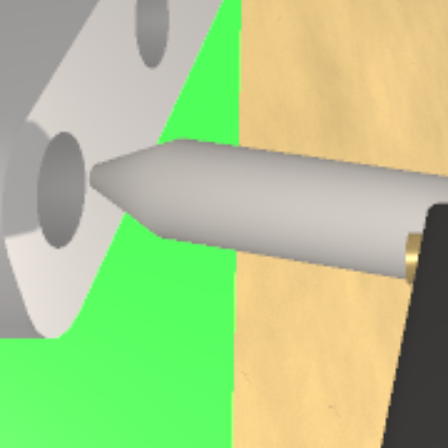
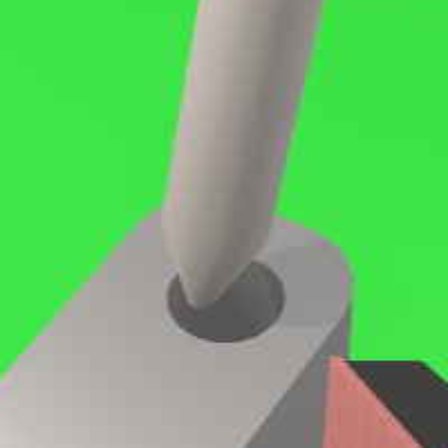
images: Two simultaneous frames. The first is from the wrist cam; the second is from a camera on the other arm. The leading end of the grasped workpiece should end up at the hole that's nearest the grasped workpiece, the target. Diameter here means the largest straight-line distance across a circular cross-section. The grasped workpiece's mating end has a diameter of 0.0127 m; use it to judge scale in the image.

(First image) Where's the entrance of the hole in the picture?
x=62, y=189
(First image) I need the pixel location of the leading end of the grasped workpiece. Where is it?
x=96, y=175
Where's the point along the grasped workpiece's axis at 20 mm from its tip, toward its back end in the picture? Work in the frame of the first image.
x=235, y=197
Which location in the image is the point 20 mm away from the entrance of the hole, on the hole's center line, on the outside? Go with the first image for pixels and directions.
x=222, y=189
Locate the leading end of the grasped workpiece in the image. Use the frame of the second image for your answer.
x=200, y=300
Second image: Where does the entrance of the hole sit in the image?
x=225, y=297
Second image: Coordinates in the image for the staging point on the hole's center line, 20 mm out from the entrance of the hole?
x=220, y=185
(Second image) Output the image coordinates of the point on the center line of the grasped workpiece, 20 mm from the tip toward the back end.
x=227, y=164
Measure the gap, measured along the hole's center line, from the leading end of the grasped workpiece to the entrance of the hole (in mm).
2.8 mm
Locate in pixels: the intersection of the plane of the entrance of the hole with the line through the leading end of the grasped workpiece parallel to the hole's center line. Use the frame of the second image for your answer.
x=201, y=314
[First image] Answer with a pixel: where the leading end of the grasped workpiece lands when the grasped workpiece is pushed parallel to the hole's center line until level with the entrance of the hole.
x=75, y=175
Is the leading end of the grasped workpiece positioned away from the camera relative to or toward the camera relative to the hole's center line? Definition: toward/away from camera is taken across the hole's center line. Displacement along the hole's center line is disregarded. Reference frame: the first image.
Away
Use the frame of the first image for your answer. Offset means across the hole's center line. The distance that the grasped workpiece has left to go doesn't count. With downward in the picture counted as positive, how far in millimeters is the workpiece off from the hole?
-1.7 mm
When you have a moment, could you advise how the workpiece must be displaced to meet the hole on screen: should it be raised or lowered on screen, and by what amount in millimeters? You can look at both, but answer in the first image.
Lowered, 1.7 mm
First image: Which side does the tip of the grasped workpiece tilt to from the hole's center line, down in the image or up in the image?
Up
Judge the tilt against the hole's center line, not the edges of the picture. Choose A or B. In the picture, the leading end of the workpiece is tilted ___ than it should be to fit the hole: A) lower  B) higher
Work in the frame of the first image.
B
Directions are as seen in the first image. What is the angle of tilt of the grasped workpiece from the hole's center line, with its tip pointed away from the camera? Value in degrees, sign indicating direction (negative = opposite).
14
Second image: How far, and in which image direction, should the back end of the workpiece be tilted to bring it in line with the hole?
12° to the left
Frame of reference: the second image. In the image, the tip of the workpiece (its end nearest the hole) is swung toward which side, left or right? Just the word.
left
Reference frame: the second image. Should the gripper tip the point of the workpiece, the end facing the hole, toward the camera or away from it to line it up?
Away from it
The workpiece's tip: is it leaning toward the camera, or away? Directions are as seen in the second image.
toward
